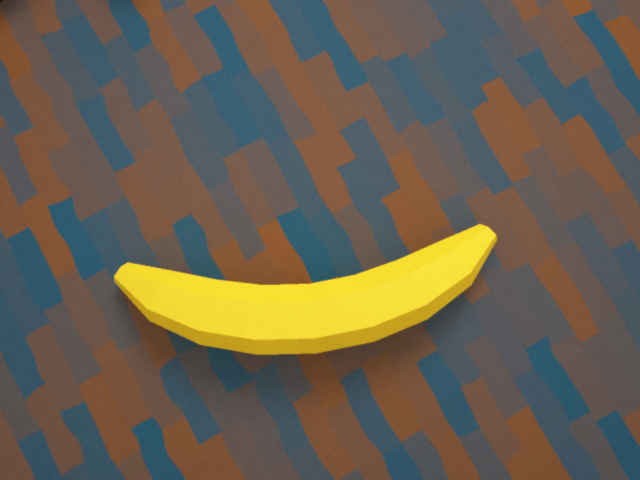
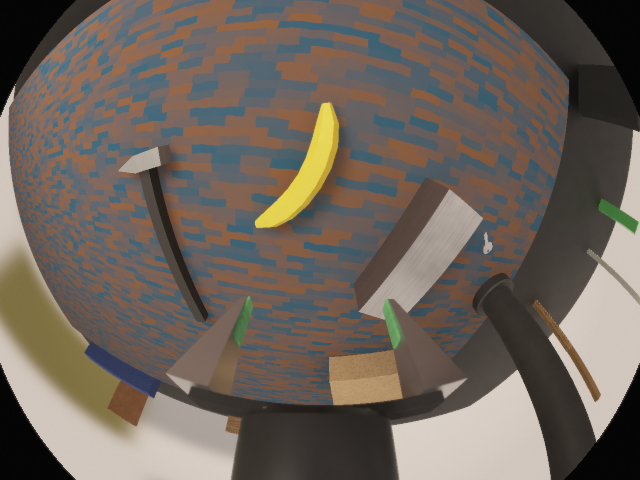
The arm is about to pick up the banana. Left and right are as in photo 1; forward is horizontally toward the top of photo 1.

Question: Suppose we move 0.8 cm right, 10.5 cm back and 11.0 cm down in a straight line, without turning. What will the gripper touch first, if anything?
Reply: The steel block
